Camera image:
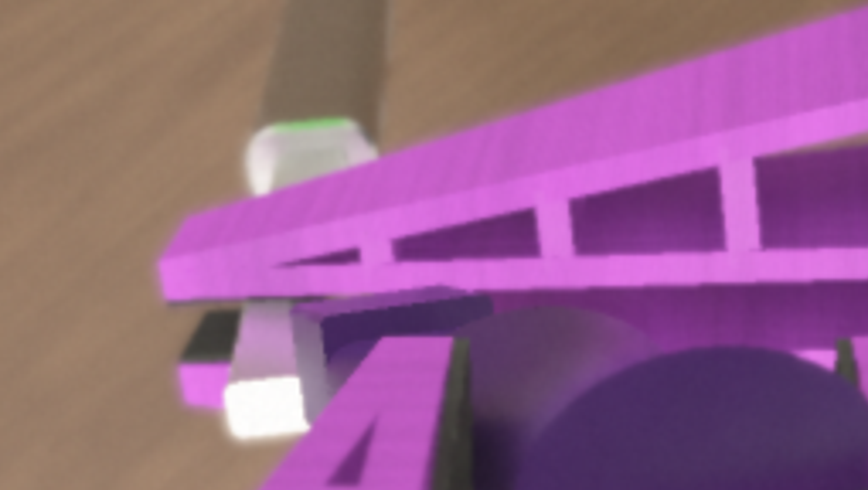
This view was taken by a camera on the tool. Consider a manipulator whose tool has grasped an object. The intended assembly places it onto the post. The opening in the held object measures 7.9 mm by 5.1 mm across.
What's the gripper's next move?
Tilt the object's back end 9 degrees left and 20 degrees to the far side, pivoting on its leading end. Move the object 7 mm left and 8 mm to the far side. Then guide it straight on.
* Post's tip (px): (274, 406)
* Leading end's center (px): (376, 355)
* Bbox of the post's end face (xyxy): [223, 374, 325, 438]
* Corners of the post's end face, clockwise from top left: (223, 385), (317, 374), (325, 427), (232, 438)
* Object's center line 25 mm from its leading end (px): (444, 383)
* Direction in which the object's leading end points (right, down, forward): [-0.28, -0.08, 0.96]
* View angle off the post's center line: 24 degrees
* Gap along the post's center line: 6 mm
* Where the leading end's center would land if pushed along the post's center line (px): (378, 323)
